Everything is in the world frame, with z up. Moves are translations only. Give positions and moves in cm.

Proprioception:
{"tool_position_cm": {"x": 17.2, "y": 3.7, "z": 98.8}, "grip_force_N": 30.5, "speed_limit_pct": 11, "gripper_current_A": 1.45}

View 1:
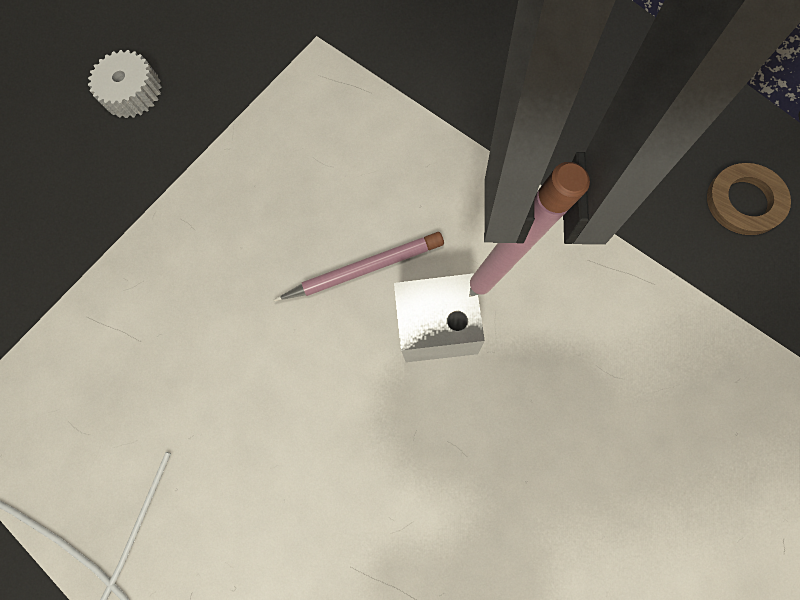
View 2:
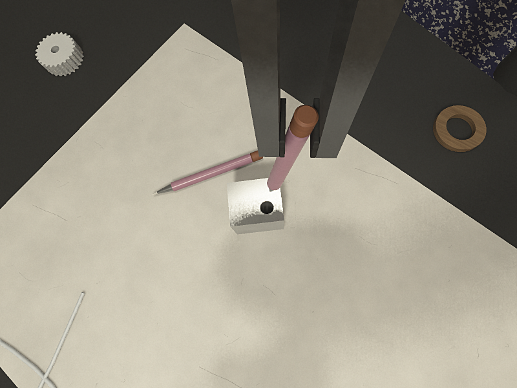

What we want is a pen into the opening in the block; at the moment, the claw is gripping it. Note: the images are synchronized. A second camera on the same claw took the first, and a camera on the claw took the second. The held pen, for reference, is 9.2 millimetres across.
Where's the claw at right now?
{"x": 17.2, "y": 3.7, "z": 98.8}

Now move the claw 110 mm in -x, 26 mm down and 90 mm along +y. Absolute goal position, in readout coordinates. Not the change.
{"x": 6.2, "y": 12.7, "z": 96.2}
